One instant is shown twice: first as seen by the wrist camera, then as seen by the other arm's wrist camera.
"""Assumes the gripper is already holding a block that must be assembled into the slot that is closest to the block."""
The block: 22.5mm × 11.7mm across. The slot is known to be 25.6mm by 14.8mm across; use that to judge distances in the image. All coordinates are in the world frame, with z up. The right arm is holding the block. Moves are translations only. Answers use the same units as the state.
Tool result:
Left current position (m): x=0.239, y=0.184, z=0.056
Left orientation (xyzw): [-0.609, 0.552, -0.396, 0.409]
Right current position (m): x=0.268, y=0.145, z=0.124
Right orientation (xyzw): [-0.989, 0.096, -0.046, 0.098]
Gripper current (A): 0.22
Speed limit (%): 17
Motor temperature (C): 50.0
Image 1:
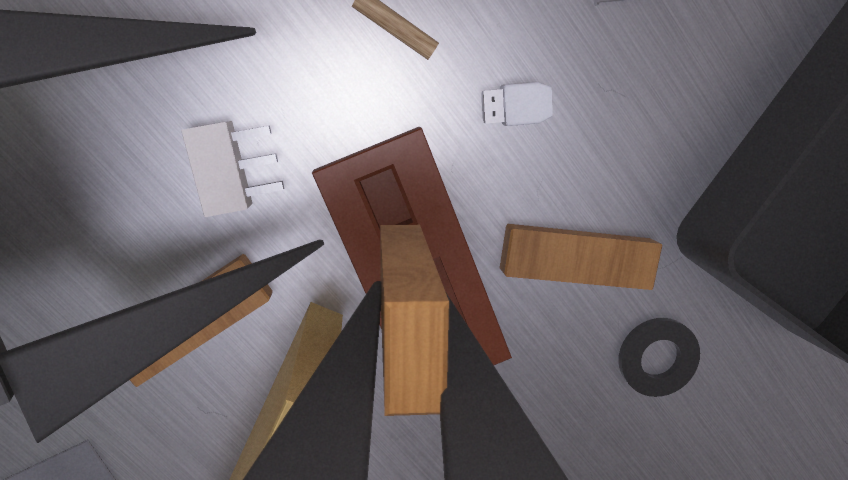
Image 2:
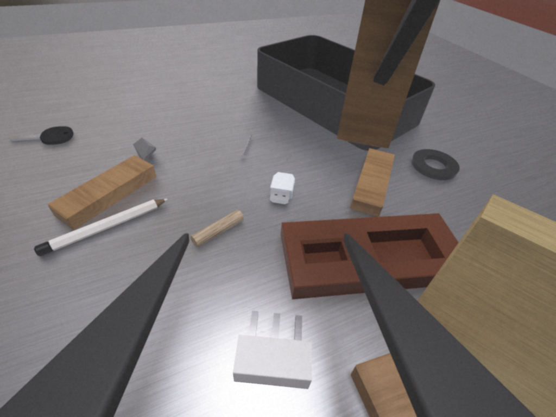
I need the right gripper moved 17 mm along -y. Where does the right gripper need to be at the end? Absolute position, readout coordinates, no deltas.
x=0.268, y=0.128, z=0.124
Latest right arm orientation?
[-0.989, 0.096, -0.046, 0.098]
